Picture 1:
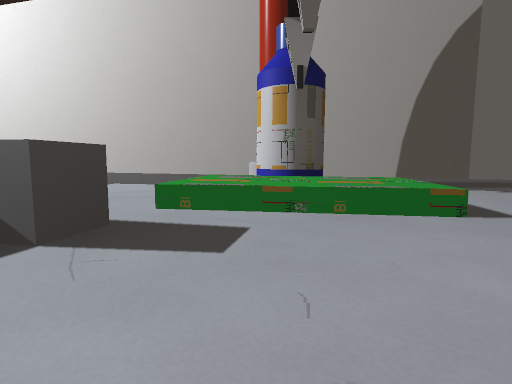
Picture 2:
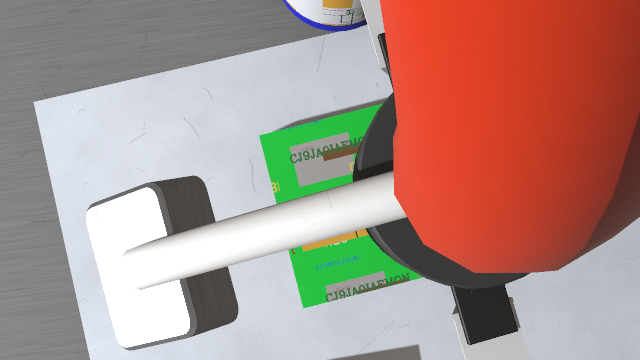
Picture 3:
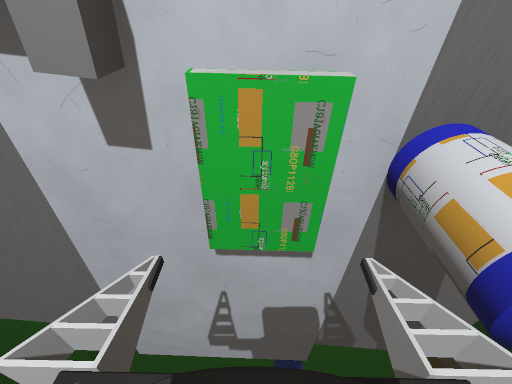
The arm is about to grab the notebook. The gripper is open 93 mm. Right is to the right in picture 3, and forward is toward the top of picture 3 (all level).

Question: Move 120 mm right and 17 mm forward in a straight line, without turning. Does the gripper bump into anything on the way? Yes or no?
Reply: Yes
